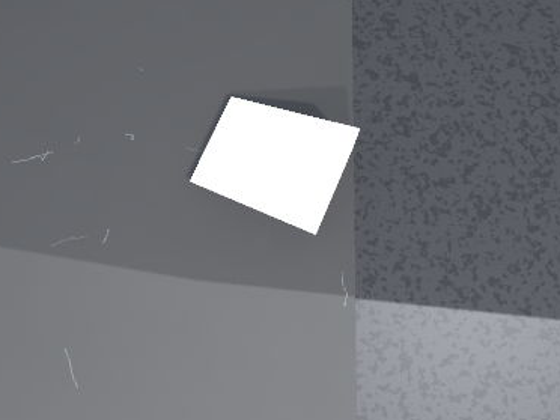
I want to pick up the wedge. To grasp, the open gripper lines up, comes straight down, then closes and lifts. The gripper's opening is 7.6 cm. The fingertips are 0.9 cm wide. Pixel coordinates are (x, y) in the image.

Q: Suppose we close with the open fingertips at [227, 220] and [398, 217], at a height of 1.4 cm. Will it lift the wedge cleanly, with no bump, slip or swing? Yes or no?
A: No
